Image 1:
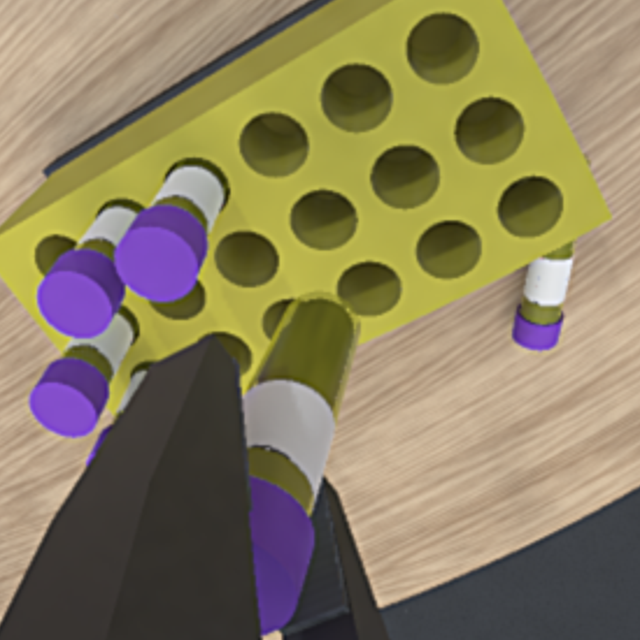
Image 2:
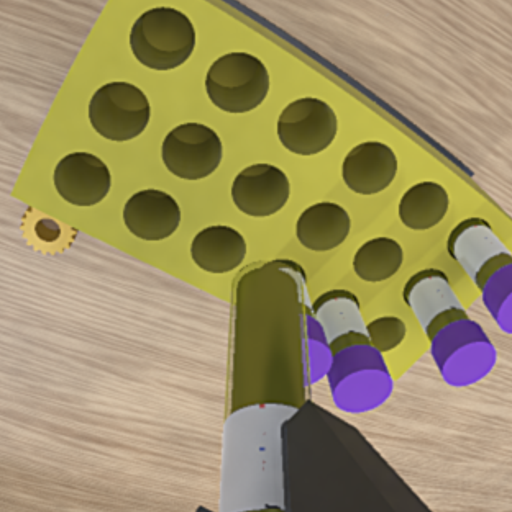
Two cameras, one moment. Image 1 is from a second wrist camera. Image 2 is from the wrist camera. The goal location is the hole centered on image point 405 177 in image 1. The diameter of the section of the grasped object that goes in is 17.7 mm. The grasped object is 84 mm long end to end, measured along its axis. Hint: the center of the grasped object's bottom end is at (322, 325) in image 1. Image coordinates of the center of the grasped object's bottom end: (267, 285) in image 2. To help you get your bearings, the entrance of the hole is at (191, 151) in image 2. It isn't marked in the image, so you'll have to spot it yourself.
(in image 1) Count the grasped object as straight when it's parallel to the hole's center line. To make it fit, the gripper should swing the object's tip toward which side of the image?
Left

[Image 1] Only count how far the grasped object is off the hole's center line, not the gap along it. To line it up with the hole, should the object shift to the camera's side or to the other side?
the camera's side

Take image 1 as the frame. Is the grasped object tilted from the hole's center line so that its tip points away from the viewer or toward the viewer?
away

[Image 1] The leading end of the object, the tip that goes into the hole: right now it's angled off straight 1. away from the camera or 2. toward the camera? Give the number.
1

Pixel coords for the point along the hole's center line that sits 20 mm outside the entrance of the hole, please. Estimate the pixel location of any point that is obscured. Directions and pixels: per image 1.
(408, 207)

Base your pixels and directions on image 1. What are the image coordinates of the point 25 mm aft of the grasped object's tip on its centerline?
(302, 378)

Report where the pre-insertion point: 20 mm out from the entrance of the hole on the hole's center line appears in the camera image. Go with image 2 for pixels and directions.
(190, 174)

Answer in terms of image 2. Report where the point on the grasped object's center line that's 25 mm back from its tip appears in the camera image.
(268, 363)

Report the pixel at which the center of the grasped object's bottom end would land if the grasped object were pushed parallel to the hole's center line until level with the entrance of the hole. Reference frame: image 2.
(247, 186)

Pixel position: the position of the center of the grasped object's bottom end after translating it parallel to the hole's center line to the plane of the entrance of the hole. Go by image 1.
(335, 210)

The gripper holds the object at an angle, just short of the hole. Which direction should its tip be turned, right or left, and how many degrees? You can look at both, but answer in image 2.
Left, 6 degrees
